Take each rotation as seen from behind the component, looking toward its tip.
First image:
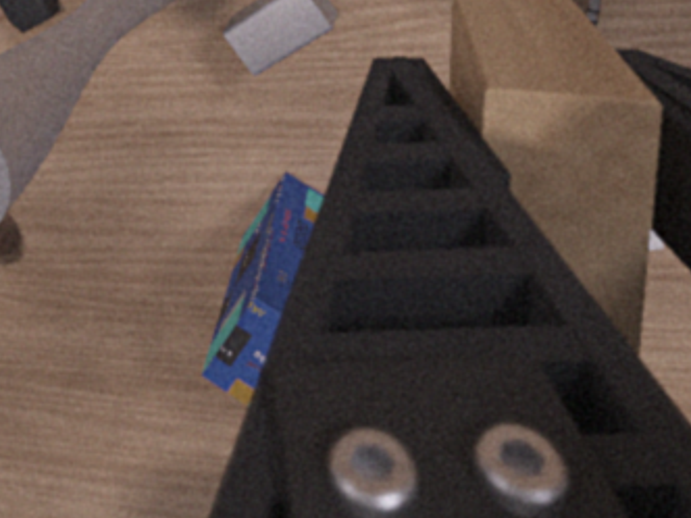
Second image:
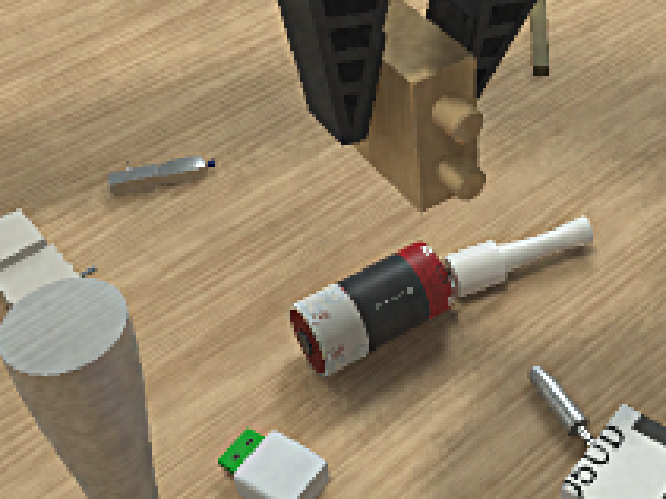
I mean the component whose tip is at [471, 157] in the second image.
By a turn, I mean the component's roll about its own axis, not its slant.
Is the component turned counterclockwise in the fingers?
no

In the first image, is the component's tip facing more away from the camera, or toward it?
away

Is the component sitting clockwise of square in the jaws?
yes
